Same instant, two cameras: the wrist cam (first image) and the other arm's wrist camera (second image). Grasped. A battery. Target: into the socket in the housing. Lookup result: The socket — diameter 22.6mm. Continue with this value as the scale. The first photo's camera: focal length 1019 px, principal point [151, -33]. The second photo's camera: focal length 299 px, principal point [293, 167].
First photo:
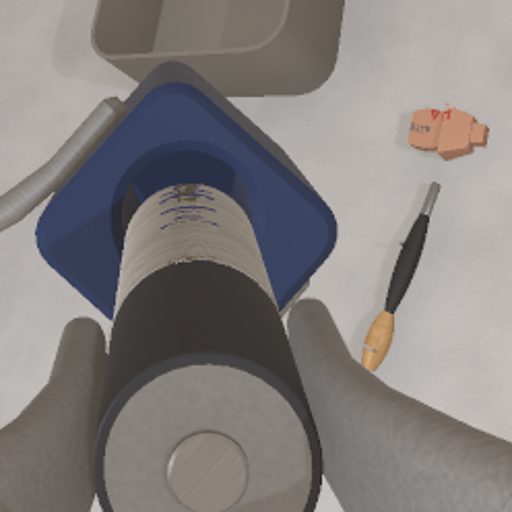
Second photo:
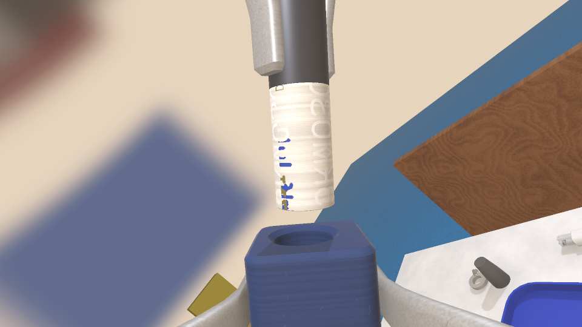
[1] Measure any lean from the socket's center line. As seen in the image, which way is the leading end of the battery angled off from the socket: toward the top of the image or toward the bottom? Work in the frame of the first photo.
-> top
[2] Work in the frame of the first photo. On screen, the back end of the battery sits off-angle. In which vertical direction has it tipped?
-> Down
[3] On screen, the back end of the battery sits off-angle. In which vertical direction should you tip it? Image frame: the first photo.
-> Up
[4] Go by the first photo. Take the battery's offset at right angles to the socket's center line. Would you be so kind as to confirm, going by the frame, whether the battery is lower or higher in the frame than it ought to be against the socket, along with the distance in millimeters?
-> Lower, 2 mm
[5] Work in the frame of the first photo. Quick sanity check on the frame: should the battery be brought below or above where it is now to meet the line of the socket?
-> Above
